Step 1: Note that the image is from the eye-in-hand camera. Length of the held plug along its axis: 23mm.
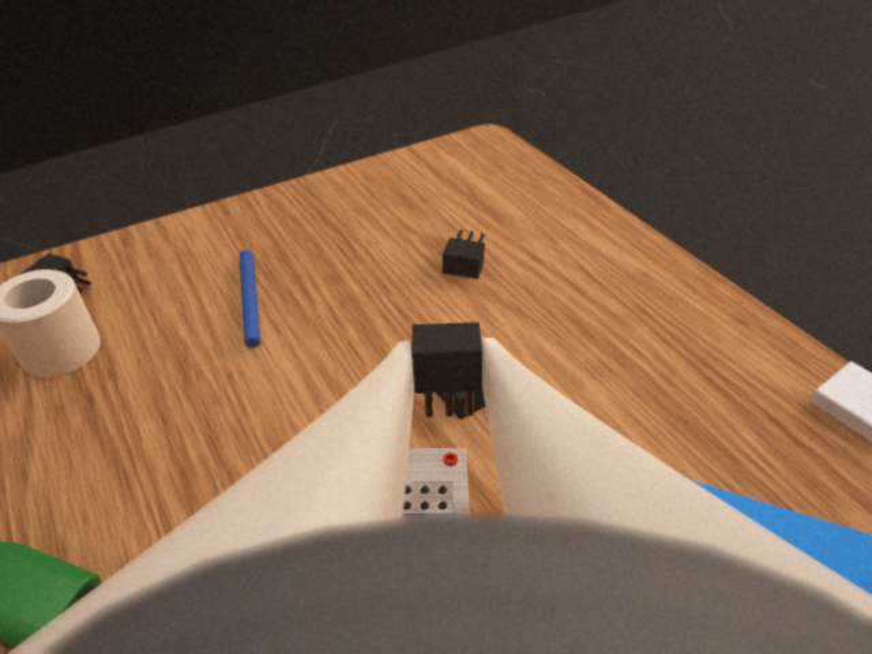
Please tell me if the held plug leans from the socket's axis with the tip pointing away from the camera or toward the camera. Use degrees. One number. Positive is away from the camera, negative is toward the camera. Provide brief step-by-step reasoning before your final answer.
If it were straight, the held plug would be seen about 40° from end-on
It's seen about 46° from end-on
Its tail end leans 46 - 40 = 6° away from the camera, so its tip points toward the camera
Final answer: -6
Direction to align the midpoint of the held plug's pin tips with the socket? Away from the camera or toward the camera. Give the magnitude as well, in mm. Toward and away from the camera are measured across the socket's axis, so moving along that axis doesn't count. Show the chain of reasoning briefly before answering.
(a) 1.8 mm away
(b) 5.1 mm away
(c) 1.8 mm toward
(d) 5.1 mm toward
Tip at [449, 407], socket at [424, 497]
Gap along the axis ≈ 33.5 mm
Pushed straight in, it lands at [447, 482]
Its miss has a component of 15.4 px away from the camera
Scale that way ≈ 3.0 px/mm
Offset = 15.4 / 3.0 = 5.1 mm
Final answer: d
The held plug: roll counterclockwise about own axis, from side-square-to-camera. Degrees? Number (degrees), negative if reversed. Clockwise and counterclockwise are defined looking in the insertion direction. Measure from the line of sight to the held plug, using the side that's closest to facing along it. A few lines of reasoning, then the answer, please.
Across its tip, its midline runs from [426, 407] to [471, 406]
Square to the camera, that would run from [426, 407] to [471, 406]
So it's rolled about 0°
Final answer: 0
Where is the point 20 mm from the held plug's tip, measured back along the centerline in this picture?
[446, 345]
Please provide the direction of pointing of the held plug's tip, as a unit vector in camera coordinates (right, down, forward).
[0.05, 0.80, 0.60]
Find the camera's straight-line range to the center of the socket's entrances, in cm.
19.5 cm
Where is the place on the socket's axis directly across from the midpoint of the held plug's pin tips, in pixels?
[422, 422]
